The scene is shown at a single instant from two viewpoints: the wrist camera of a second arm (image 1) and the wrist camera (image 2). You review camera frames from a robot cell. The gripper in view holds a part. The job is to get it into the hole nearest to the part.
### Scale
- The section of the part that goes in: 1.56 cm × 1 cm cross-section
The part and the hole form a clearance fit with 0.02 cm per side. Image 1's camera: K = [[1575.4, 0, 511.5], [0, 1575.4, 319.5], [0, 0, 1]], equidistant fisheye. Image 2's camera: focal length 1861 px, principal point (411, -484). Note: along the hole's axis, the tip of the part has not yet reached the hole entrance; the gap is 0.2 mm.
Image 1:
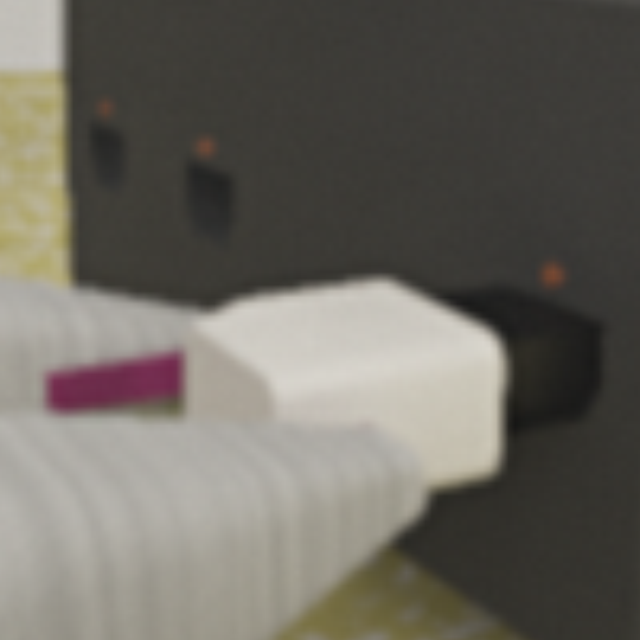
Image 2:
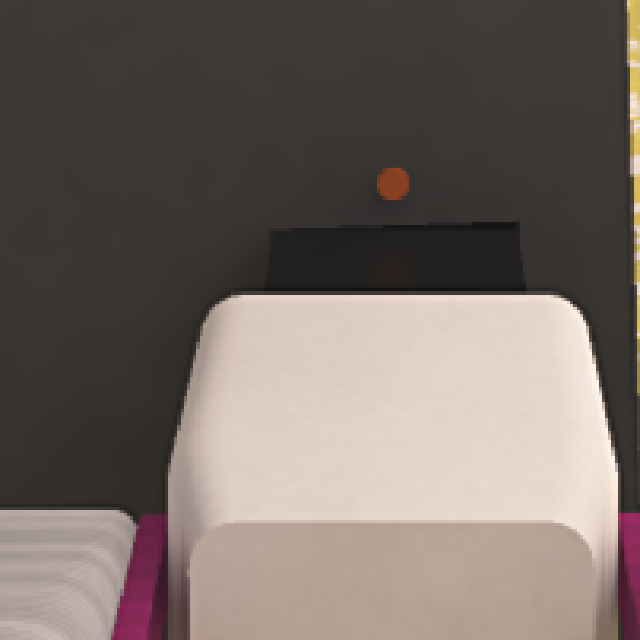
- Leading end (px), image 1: (548, 353)
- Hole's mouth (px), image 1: (550, 355)
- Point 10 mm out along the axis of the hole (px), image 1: (464, 371)
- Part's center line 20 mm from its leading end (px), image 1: (369, 386)
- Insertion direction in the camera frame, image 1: [0.82, -0.14, 0.56]
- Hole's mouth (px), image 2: (397, 305)
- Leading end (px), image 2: (395, 304)
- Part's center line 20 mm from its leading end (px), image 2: (394, 474)
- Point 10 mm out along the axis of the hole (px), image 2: (397, 382)
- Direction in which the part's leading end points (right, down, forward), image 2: [0.00, -0.03, 1.00]
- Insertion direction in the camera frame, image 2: [-0.01, -0.03, 1.00]
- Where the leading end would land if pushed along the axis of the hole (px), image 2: (395, 303)
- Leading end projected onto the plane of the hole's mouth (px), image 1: (549, 353)

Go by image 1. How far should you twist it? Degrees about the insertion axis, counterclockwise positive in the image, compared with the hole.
+2

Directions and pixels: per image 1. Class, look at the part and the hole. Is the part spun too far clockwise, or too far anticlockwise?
clockwise

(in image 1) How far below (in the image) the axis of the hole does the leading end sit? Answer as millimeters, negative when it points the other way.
0
